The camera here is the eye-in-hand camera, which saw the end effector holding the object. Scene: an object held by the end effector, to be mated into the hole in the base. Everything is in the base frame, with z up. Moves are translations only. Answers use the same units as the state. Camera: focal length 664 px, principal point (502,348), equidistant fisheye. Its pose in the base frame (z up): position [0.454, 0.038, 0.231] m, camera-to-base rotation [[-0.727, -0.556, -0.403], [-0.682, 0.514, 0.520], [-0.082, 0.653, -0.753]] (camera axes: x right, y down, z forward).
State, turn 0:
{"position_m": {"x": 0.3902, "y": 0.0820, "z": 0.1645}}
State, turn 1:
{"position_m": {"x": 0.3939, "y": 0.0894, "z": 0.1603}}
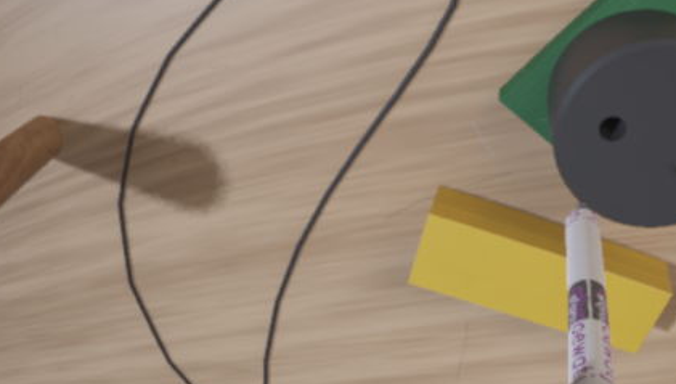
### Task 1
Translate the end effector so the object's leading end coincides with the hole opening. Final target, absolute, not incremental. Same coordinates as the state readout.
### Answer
{"x": 0.3907, "y": 0.0781, "z": 0.1238}
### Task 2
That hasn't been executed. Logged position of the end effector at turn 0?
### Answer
{"x": 0.3902, "y": 0.0820, "z": 0.1645}
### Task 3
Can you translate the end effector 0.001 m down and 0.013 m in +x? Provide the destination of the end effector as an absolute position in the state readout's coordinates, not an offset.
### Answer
{"x": 0.4069, "y": 0.0894, "z": 0.1593}
